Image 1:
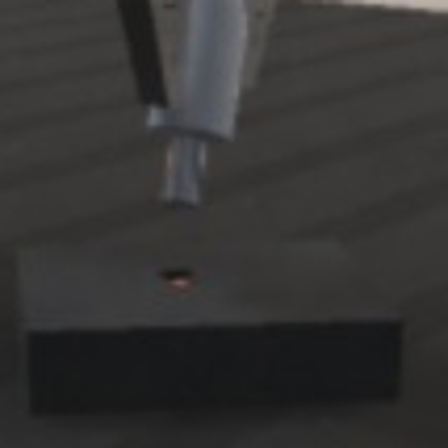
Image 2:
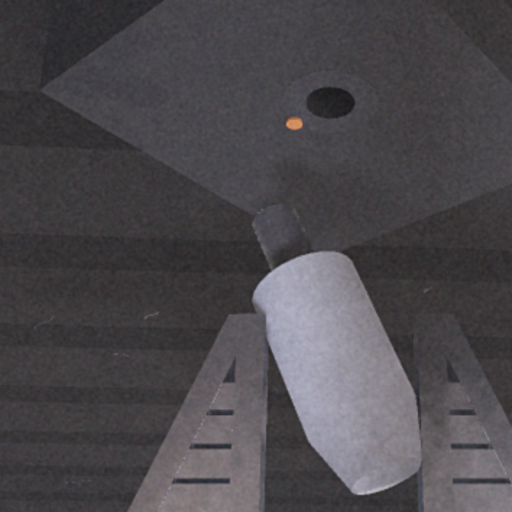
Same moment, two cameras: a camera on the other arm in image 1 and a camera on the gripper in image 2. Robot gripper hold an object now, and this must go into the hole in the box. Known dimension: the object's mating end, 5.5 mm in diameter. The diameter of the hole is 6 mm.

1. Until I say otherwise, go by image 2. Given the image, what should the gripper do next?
Tilt the object's rear end 21° left and 6° away from the camera, pivoting on its tip. Shift the object 6.8 mm right and 5.1 mm toward the camera. Then guide it straight in.
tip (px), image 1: (179, 208)
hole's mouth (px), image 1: (175, 274)
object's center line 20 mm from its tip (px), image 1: (198, 75)
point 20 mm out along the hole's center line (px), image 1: (177, 146)
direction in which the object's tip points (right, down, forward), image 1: [-0.13, 0.97, -0.19]
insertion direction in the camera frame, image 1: [-0.03, 0.98, 0.18]
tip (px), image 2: (271, 213)
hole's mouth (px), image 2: (330, 102)
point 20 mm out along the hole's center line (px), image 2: (329, 248)
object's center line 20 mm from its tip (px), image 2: (332, 349)
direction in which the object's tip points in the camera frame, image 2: [-0.36, -0.83, 0.42]
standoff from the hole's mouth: 12.6 mm
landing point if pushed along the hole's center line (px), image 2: (274, 127)
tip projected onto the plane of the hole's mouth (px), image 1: (177, 290)
